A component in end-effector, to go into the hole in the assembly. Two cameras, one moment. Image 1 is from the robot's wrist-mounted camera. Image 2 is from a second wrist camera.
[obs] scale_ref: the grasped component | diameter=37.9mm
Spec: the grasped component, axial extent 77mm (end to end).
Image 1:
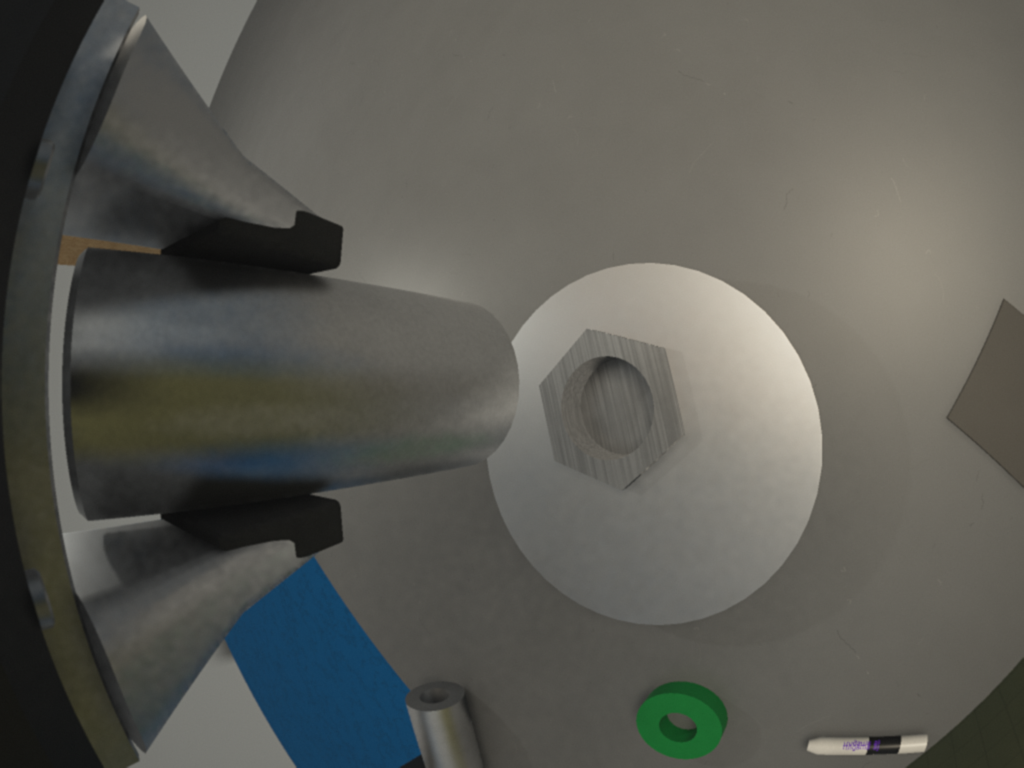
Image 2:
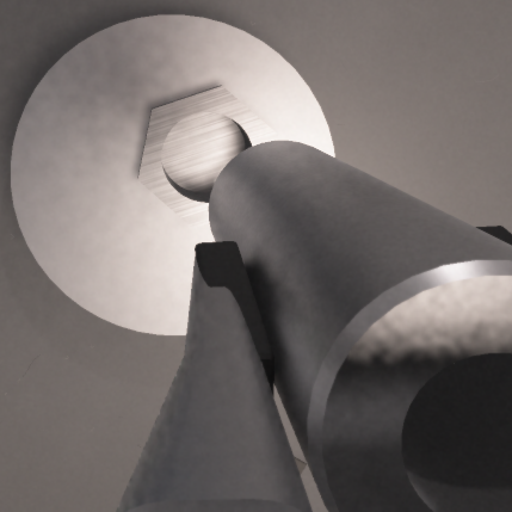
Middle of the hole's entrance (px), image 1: [605, 408]
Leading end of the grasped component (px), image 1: [453, 384]
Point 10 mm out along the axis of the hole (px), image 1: [592, 409]
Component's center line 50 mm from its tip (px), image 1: [235, 384]
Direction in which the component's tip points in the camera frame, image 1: [0.61, 0.00, 0.79]
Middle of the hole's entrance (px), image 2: [207, 157]
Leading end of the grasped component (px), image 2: [281, 212]
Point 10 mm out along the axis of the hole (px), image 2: [210, 162]
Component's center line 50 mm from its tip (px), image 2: [373, 310]
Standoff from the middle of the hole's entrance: 76 mm
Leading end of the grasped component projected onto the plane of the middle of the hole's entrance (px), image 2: [228, 155]
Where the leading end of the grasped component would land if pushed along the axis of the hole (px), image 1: [604, 384]
